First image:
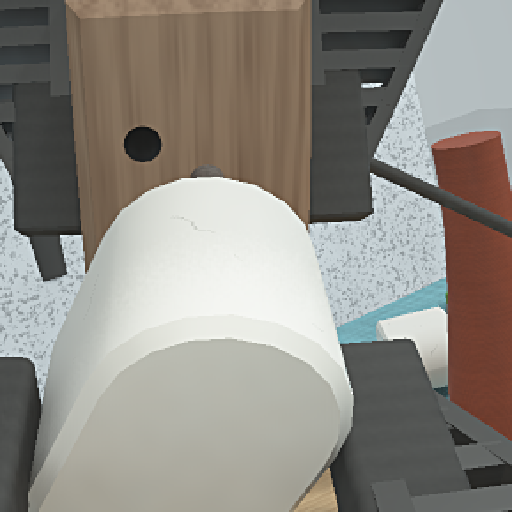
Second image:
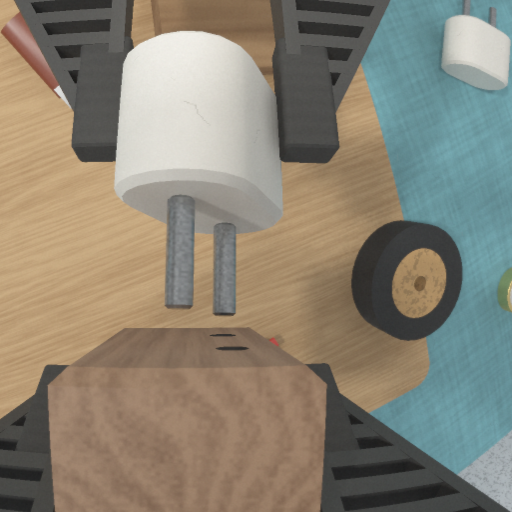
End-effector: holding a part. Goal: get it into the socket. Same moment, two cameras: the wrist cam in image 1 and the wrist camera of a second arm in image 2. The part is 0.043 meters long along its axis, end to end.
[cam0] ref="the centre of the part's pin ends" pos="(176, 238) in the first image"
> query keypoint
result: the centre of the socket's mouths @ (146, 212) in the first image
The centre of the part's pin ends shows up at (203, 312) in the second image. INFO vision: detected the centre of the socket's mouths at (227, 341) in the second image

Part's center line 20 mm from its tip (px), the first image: (177, 334)
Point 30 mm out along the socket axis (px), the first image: (145, 327)
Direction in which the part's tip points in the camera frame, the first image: [0.01, -0.40, 0.91]
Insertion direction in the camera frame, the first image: [-0.01, -0.30, 0.96]
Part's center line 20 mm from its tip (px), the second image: (205, 197)
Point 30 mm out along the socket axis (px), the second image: (225, 161)
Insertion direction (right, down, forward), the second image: [0.00, 1.00, -0.08]
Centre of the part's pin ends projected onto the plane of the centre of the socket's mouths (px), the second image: (203, 340)
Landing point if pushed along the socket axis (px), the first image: (175, 224)

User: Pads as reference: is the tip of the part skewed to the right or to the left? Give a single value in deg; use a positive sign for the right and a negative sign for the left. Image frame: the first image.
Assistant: 1

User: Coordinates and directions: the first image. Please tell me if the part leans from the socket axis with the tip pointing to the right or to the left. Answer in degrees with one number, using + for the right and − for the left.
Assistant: 1

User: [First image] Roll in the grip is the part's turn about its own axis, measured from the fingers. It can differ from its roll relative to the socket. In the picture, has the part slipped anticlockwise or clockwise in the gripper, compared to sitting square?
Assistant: clockwise

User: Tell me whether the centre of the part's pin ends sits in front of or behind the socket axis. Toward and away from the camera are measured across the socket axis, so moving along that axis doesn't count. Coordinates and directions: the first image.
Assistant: Behind

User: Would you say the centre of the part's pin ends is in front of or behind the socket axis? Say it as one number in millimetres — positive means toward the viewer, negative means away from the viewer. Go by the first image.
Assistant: -1.9

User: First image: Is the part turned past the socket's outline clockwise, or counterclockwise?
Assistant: clockwise

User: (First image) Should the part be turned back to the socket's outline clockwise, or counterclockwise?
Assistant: counterclockwise

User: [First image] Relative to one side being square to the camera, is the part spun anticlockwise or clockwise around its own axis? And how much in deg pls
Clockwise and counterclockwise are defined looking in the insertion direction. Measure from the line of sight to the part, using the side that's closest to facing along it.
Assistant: 24° clockwise

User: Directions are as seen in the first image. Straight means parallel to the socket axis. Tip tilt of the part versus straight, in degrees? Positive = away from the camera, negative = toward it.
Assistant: -7°

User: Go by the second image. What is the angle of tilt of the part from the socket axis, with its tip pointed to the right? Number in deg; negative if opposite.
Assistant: -1

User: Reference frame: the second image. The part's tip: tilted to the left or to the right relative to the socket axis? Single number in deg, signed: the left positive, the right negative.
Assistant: 1
